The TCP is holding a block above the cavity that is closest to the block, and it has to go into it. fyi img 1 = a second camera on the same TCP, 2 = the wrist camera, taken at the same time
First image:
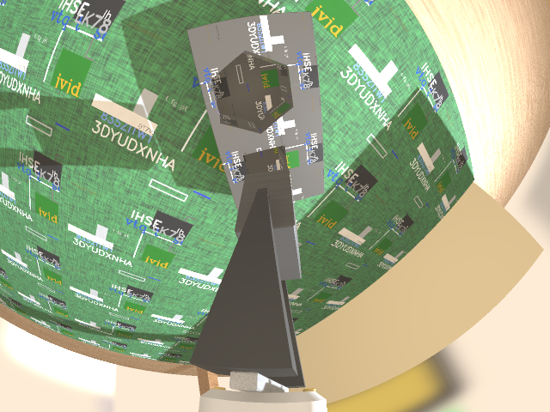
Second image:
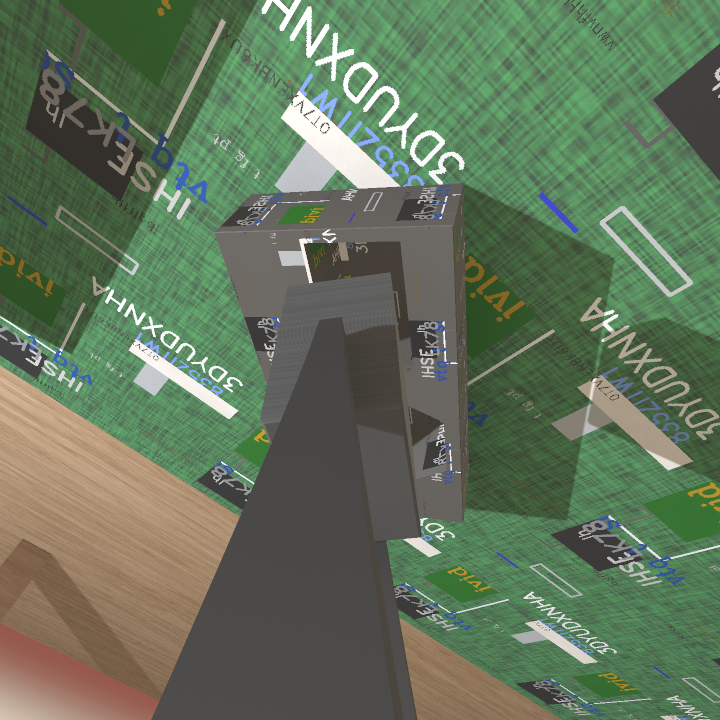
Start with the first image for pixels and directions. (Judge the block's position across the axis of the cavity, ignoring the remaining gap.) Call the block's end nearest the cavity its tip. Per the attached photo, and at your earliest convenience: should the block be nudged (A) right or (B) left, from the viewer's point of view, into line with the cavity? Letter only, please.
A

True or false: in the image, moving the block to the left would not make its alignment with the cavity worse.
False

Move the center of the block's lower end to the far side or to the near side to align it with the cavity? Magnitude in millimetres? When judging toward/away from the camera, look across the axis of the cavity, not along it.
2.7 mm to the near side

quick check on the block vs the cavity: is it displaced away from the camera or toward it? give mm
away from the camera, 2.7 mm

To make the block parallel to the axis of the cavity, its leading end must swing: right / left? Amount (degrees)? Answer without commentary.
14° left

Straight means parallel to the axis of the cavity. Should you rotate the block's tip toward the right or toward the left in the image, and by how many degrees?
Toward the left, 14°
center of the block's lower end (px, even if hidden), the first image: x=272, y=199
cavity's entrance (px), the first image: x=269, y=178
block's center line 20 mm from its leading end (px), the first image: x=272, y=214
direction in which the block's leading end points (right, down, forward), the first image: [0.00, -0.63, 0.77]
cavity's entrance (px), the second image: x=361, y=309
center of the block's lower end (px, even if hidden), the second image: x=352, y=345
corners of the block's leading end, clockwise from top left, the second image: x=291, y=286, x=387, y=273, x=404, y=394, x=323, y=403
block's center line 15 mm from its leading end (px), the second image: x=352, y=371
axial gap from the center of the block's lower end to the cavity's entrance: 28.5 mm
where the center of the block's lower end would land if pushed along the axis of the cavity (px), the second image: x=370, y=302
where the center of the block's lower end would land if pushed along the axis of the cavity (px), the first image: x=266, y=182

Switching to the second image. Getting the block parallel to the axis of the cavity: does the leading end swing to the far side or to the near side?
near side
